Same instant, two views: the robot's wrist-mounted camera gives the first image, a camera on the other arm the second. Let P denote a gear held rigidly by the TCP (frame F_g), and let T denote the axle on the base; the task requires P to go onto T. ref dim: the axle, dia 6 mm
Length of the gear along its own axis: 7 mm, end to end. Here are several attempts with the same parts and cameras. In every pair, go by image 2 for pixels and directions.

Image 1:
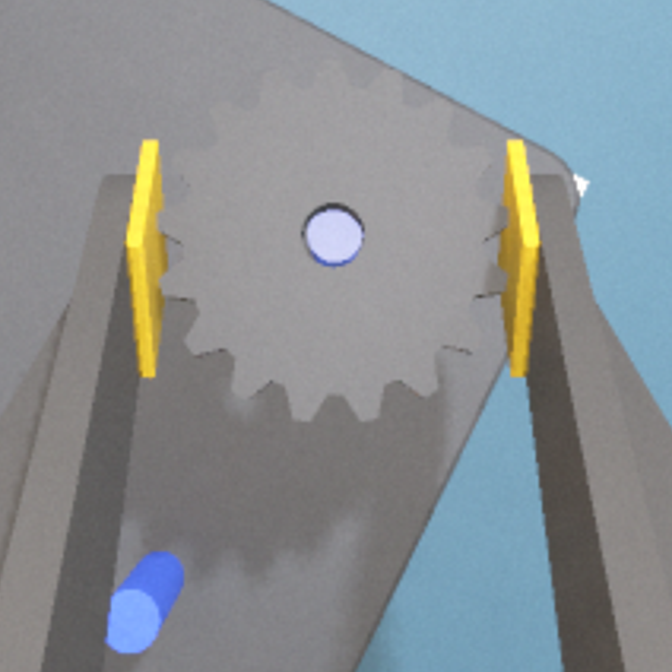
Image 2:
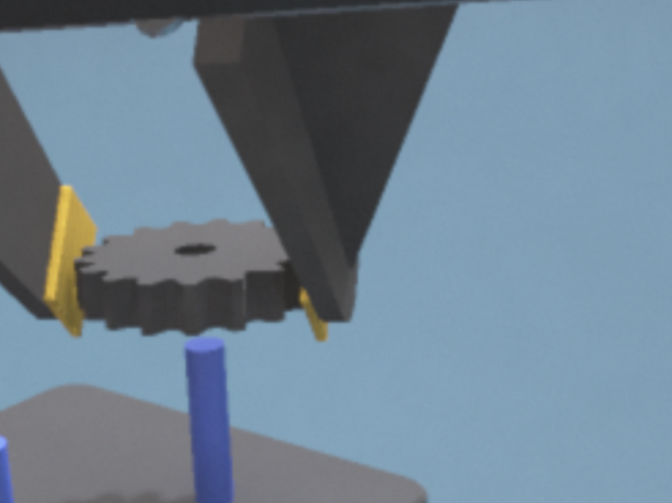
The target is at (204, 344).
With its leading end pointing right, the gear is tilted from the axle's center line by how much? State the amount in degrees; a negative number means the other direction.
0
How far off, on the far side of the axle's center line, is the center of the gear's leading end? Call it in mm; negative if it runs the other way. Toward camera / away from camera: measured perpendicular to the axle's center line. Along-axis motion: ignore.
-1
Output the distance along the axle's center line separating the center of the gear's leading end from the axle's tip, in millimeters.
8

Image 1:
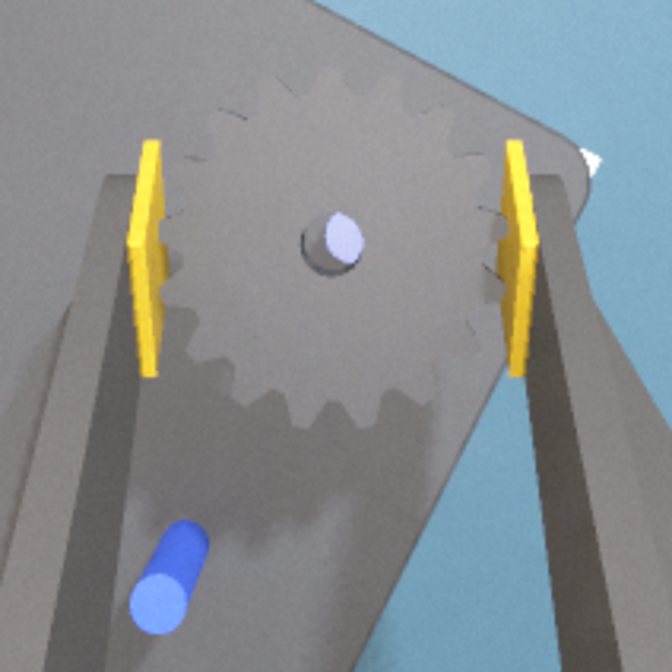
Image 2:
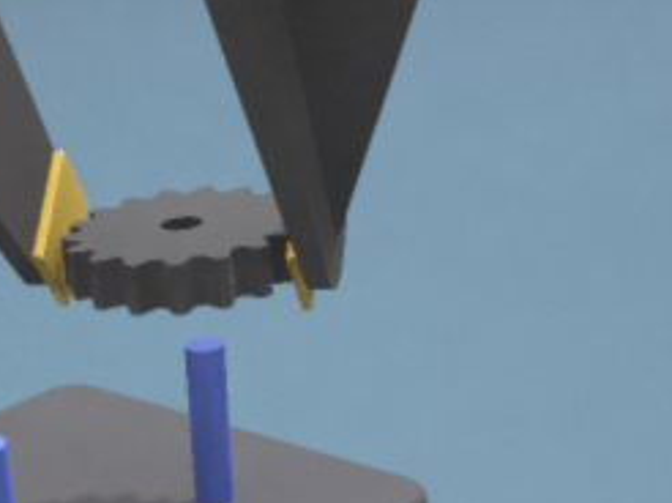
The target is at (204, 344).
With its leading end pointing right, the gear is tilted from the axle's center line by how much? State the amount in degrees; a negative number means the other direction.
1
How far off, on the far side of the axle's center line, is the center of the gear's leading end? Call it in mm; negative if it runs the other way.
0
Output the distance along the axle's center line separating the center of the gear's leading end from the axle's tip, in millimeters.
11

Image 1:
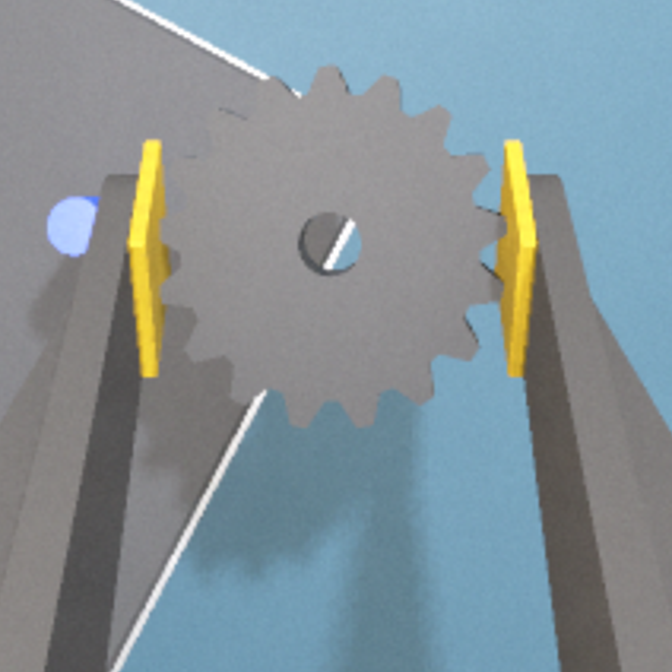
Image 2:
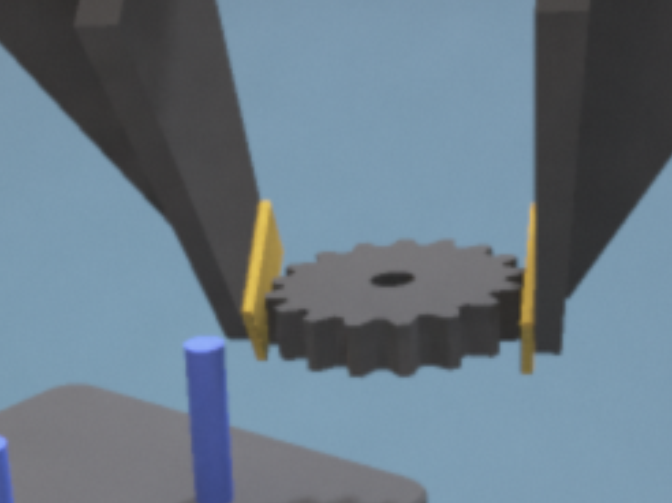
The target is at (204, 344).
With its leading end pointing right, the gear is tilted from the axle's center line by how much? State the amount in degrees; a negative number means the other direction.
2
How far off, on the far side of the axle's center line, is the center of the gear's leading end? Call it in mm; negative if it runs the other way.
-6
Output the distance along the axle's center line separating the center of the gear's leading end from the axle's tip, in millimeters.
3

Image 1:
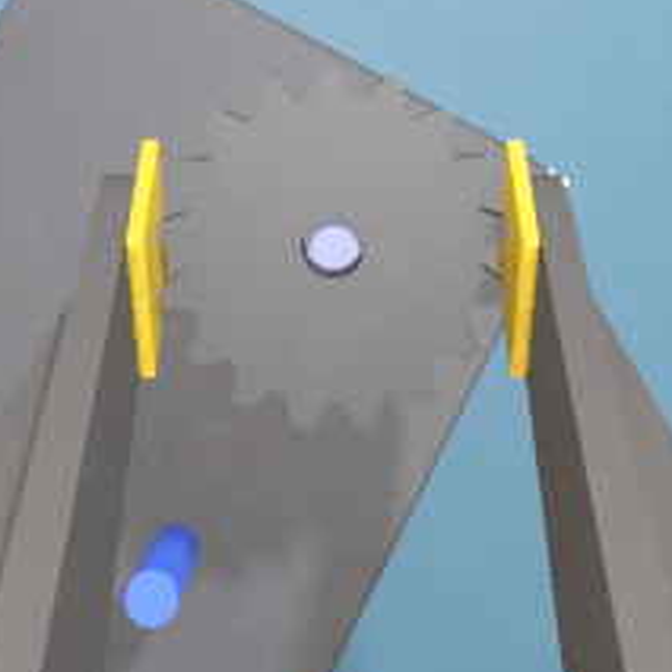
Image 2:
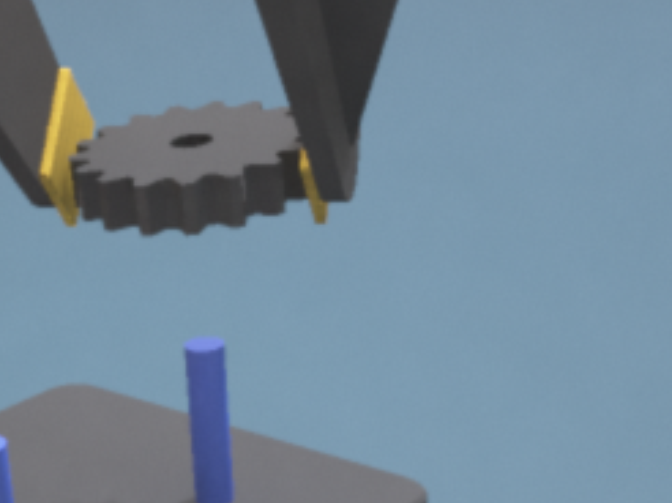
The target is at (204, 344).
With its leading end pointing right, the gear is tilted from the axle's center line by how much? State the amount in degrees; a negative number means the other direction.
2
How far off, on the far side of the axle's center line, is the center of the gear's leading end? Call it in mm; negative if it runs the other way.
2
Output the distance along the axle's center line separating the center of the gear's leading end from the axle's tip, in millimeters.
23

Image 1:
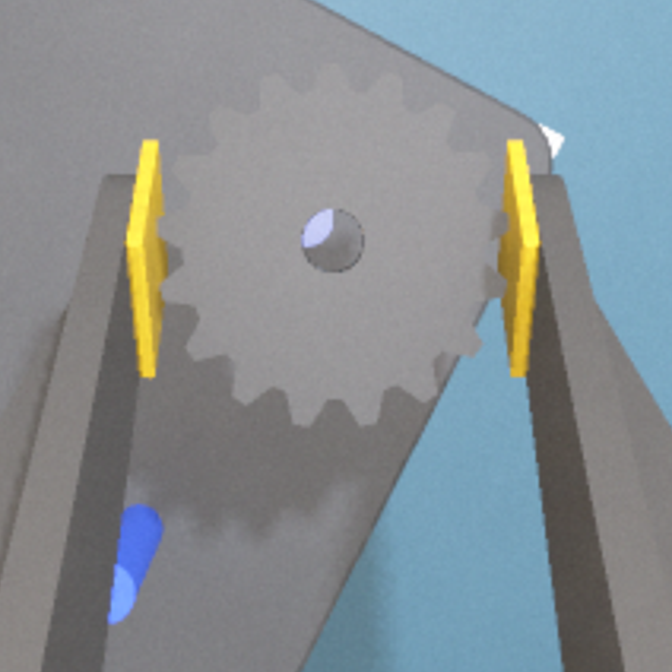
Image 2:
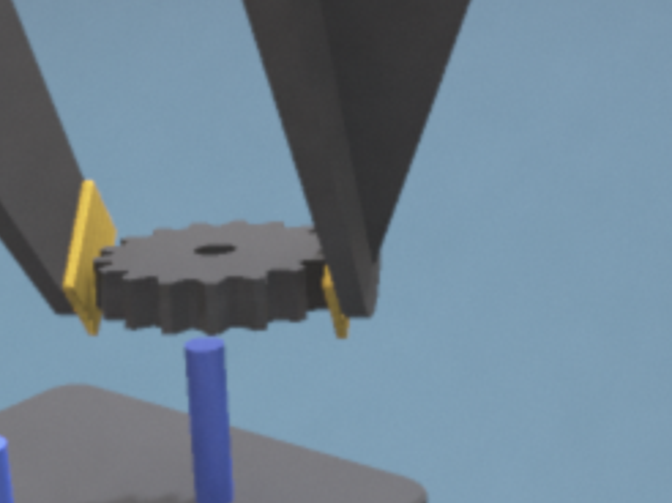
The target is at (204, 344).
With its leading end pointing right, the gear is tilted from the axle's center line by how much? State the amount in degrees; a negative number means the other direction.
-1
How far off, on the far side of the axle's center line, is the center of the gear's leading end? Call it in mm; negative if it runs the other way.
-3
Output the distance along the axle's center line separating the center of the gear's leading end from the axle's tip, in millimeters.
8

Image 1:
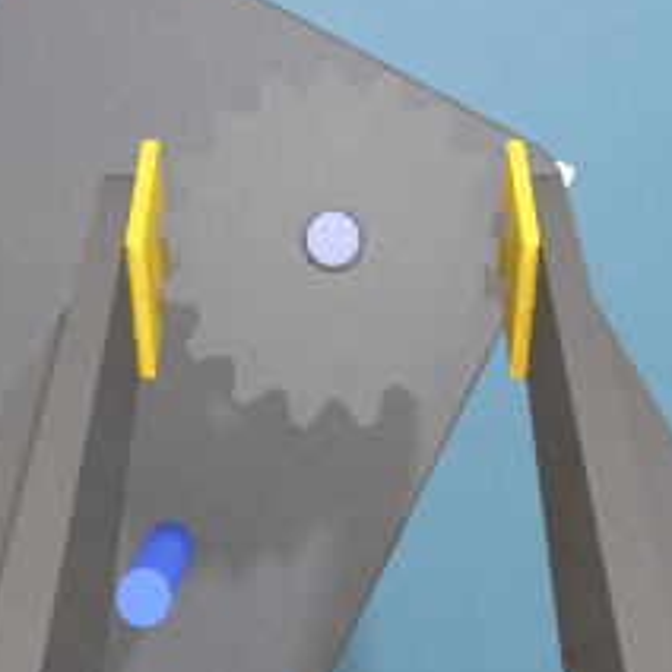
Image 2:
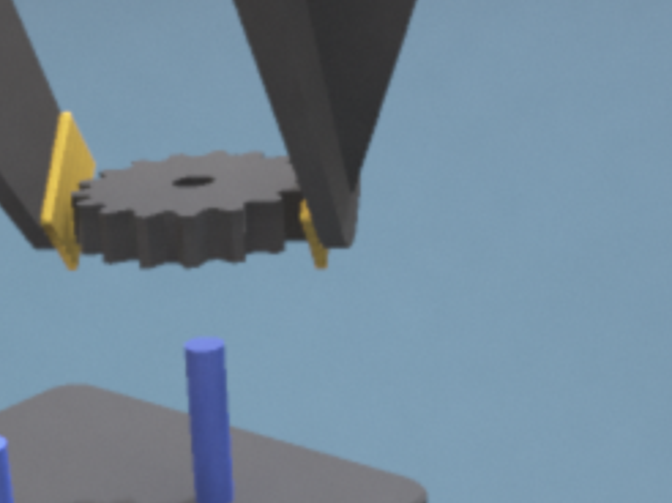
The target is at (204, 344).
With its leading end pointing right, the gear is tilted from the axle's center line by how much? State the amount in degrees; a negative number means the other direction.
0
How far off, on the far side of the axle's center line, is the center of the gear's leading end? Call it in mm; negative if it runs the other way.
0
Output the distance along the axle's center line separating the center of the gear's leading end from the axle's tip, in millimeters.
18
